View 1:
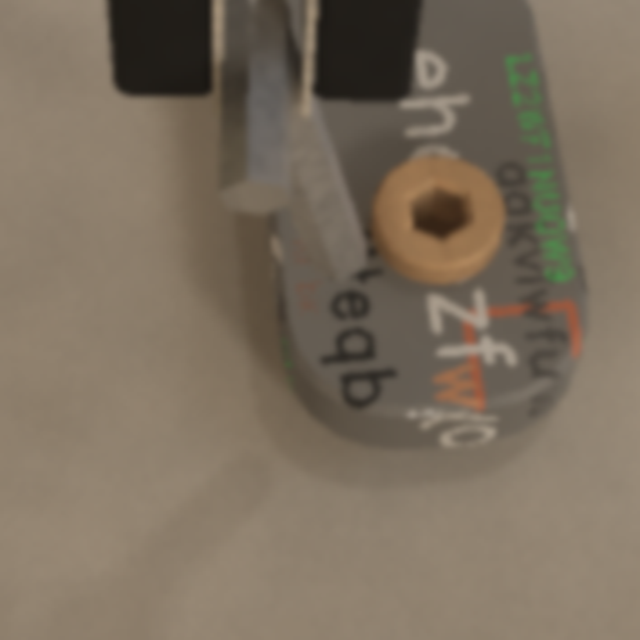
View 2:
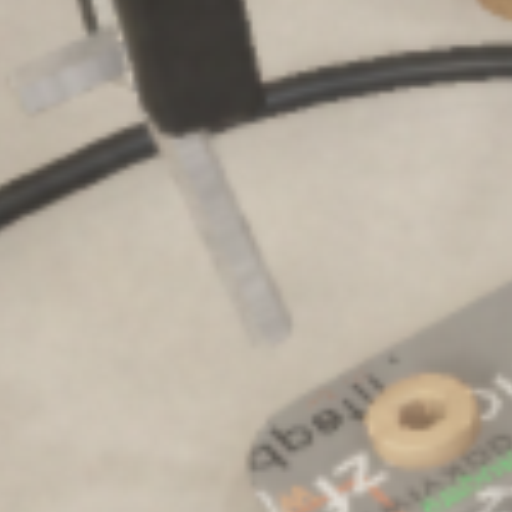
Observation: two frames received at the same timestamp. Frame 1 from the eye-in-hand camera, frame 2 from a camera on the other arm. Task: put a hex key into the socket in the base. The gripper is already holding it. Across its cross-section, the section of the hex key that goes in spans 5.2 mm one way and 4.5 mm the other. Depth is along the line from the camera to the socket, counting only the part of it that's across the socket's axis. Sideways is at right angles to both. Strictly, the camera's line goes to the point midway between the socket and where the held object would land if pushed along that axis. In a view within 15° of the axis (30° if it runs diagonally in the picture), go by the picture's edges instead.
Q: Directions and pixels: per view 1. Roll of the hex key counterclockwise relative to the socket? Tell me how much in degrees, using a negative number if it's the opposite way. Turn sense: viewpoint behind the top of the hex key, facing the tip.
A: -6
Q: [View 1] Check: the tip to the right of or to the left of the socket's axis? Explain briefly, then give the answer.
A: Tip at (340, 257), socket at (438, 209)
Gap along the axis ≈ 10.6 mm
Pushed straight in, it lands at (339, 312)
Its miss has a component of 92.4 px left
Scale that way ≈ 10.78 px/mm
Offset = 92.4 / 10.78 = 8.6 mm
=> left
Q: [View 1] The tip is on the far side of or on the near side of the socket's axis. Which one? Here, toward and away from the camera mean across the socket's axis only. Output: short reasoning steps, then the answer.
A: View 1: tip at (340, 257), socket at (438, 209)
View 2: tip at (273, 335), socket at (421, 409)
Let g be the gap along the axis, d the offset away from view 1's camera, and s the offset to the right in view 1
s ≈ -8.6 mm
In view 1 it looks -5.0 mm out along the axis: 0.5 g + 0.86 d + 0.04 s = -5.0
In view 2 it looks 11.9 mm out along the axis: 0.75 g + 0.13 d - 0.65 s = 11.9
Solving: g = 10.4 mm, d = -11.5 mm
=> near side
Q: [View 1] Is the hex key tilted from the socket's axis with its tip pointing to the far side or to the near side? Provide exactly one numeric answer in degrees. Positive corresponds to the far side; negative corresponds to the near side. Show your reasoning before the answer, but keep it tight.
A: Tip at (340, 257)
30 mm back along its center line: (274, 83)
If it were straight, that would be at (343, 62)
The difference has a component of 21.6 px to the near side
At about 11.35 px/mm, that's 21.6 / 11.35 = 1.9 mm
Its top leans asin(1.9 / 30) = 4° that way, so its tip points to the far side
=> +4
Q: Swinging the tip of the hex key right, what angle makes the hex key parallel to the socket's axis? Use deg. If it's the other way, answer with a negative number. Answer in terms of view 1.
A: -9
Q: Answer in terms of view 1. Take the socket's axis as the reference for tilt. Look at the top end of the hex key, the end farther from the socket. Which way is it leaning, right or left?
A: Left
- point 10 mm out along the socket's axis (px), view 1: (444, 153)
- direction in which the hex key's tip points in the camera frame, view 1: [0.17, 0.42, 0.89]
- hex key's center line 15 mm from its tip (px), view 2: (220, 221)
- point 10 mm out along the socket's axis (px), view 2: (401, 343)
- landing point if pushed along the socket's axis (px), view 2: (297, 404)
